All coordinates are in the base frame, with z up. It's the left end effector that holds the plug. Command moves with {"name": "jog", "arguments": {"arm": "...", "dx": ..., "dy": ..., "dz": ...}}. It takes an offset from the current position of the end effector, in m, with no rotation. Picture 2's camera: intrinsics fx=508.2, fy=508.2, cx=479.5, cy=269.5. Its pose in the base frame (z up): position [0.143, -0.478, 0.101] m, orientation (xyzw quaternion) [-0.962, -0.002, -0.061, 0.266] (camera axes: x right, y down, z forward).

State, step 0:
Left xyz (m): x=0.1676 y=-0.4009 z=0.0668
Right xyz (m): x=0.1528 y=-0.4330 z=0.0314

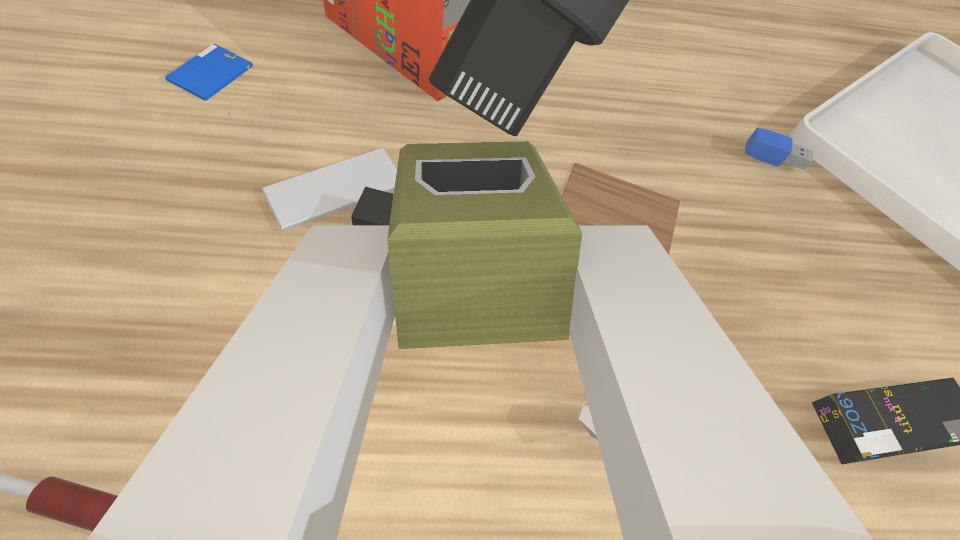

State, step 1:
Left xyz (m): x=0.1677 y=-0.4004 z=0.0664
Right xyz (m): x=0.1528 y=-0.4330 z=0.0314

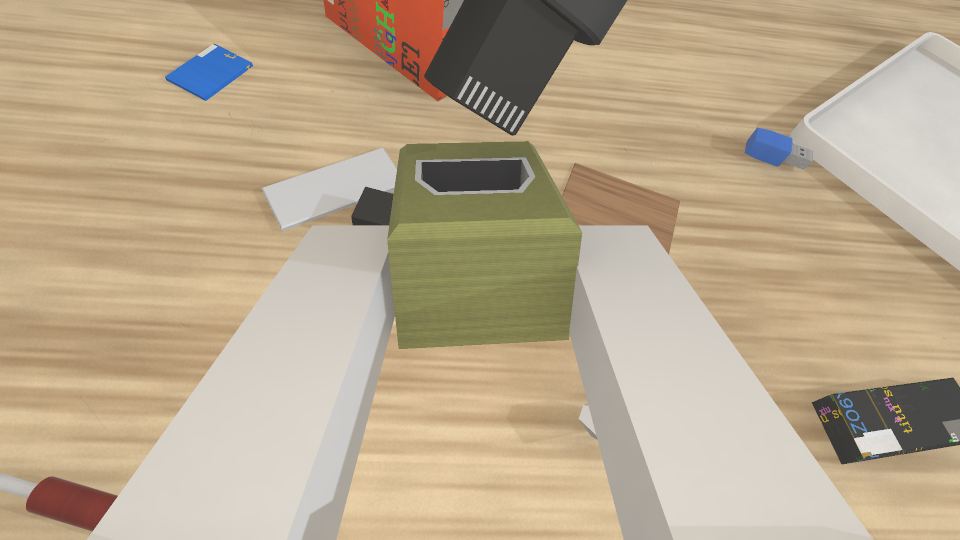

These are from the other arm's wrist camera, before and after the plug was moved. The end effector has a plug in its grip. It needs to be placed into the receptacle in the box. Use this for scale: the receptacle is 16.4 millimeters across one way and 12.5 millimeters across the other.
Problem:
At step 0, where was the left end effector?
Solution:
x=0.1676 y=-0.4009 z=0.0668

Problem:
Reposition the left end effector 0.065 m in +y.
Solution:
{"name": "jog", "arguments": {"arm": "left", "dx": 0.0000, "dy": 0.0650, "dz": 0.0000}}
